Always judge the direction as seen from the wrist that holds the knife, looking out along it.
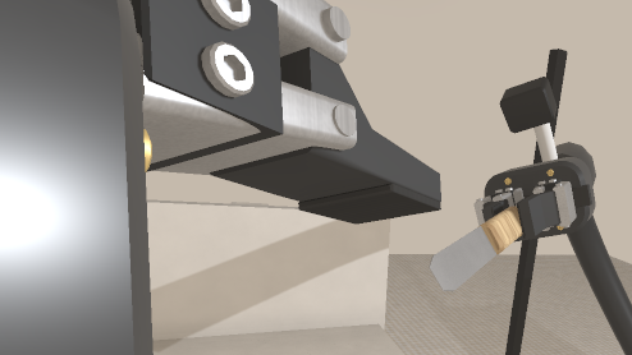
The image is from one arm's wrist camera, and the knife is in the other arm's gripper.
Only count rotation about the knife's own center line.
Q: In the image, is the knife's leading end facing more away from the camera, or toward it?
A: Toward
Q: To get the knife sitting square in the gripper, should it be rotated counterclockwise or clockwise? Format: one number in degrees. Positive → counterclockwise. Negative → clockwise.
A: 18
